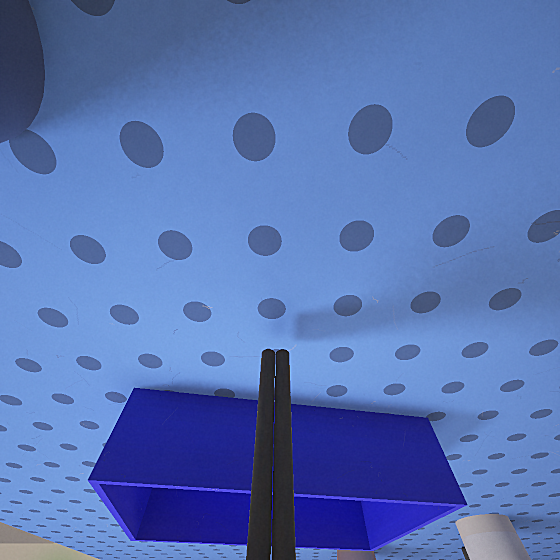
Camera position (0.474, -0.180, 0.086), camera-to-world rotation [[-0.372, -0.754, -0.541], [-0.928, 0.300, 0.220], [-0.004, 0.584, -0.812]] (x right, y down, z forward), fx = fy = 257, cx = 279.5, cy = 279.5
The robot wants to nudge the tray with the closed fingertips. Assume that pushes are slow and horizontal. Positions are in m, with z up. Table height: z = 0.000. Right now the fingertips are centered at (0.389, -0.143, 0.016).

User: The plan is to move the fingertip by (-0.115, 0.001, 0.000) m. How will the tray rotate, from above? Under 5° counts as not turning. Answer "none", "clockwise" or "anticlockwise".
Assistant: clockwise

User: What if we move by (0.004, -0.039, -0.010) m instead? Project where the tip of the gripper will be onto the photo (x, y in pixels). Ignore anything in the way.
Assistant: (357, 313)

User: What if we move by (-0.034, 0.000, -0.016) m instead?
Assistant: (299, 372)

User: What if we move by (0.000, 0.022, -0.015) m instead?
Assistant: (234, 345)
